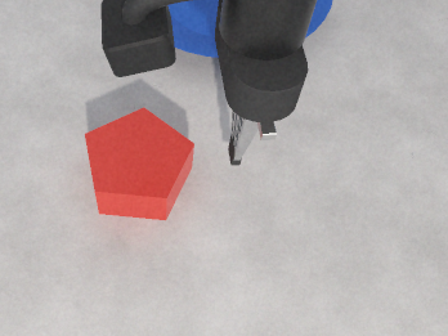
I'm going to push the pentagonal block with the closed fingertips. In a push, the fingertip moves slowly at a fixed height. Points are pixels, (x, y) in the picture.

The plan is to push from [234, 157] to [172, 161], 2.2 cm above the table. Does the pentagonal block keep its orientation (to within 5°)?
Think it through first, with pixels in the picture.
In the picture, it goes mostly left.
The center of mass is at [137, 166].
The push's line passes through the center of mass.
Pushing left, through the center of mass, slides it with almost no turn.
Answer: Yes
